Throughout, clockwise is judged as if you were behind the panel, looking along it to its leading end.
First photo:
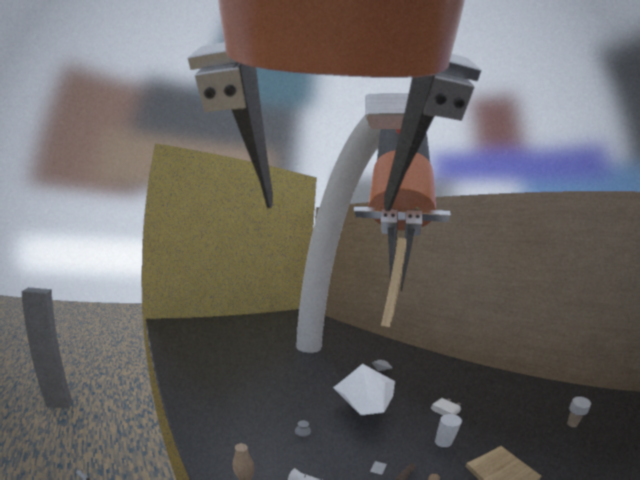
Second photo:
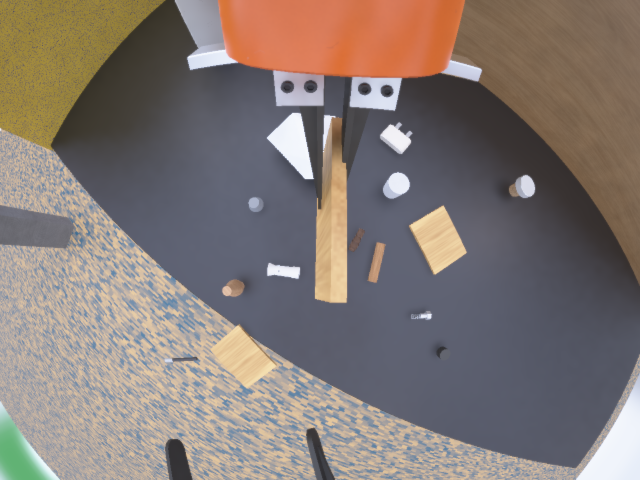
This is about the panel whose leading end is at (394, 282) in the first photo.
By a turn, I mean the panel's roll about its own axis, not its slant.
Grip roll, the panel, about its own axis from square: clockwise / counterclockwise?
counterclockwise
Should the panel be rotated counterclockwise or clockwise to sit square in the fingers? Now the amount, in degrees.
clockwise, 6°
